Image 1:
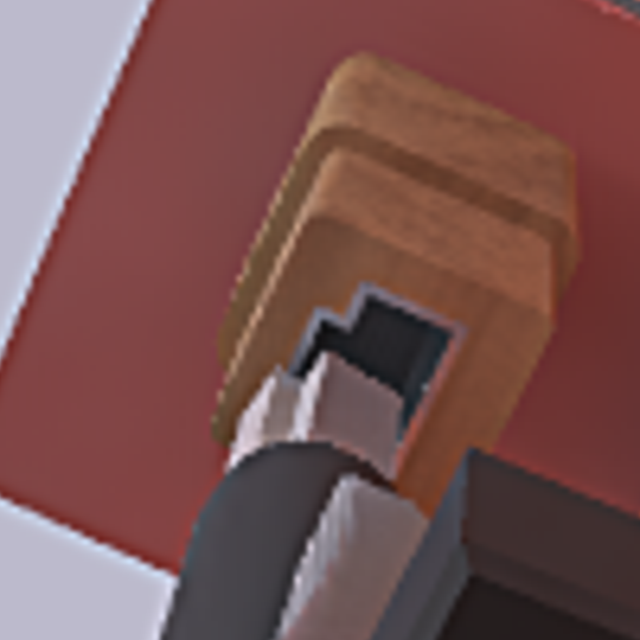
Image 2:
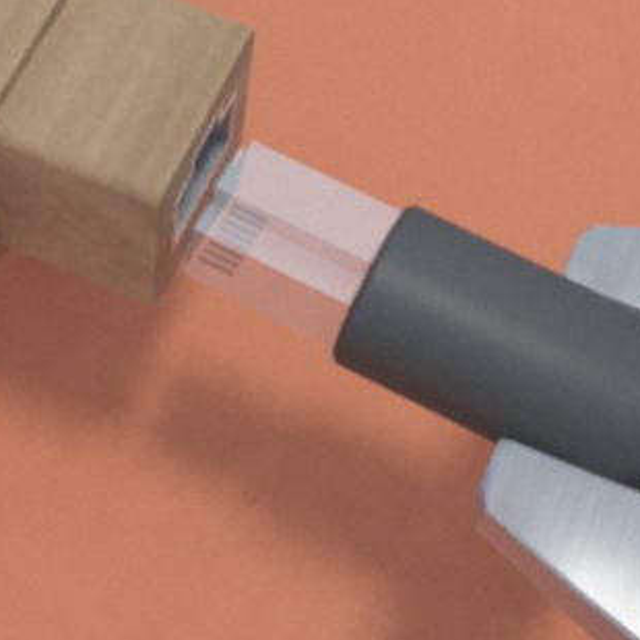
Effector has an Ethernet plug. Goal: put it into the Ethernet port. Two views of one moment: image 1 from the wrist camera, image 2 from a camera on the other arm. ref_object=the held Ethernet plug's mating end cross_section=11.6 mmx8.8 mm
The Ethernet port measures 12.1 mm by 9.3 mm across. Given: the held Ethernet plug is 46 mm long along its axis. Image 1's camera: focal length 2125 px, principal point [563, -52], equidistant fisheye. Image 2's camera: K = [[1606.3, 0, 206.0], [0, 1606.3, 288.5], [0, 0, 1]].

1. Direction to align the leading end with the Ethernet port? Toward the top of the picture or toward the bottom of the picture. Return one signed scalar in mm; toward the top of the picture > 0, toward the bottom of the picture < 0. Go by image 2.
2.4
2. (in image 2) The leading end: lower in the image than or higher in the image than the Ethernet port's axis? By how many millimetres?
lower, 2.4 mm
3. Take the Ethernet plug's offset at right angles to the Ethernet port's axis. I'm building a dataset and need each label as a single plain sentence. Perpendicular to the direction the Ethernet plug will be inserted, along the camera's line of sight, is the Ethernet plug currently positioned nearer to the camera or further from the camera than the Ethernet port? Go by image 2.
It is positioned nearer to the camera.
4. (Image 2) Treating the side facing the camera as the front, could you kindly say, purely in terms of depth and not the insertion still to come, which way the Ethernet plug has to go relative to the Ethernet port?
Toward the back
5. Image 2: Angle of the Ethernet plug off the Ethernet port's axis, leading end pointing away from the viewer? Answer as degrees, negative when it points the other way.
0.4
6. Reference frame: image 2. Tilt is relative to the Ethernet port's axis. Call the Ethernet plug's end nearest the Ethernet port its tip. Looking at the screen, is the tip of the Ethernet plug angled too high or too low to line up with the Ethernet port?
Too high
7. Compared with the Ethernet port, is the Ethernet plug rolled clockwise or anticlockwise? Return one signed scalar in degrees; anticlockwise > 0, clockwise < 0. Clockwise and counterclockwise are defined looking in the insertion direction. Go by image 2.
-8.8
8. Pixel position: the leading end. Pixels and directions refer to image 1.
[323, 429]
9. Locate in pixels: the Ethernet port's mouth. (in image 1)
[378, 380]
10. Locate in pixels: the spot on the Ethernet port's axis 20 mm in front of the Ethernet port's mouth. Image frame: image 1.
[354, 500]
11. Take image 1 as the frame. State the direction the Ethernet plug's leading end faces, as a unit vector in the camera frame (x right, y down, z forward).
[0.00, -0.27, 0.96]
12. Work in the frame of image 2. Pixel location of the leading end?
[216, 205]
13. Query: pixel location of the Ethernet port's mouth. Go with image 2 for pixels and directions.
[203, 171]
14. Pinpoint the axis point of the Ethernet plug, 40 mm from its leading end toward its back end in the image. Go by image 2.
[635, 411]
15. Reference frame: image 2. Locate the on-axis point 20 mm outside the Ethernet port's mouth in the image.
[408, 254]
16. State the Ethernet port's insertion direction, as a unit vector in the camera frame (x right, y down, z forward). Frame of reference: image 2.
[-0.91, -0.38, 0.15]
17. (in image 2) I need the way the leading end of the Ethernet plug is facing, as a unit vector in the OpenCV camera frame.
[-0.88, -0.44, 0.16]
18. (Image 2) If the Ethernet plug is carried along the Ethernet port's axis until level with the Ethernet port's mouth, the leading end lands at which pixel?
[185, 193]
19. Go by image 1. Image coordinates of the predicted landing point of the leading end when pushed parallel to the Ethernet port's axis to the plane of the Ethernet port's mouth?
[328, 412]
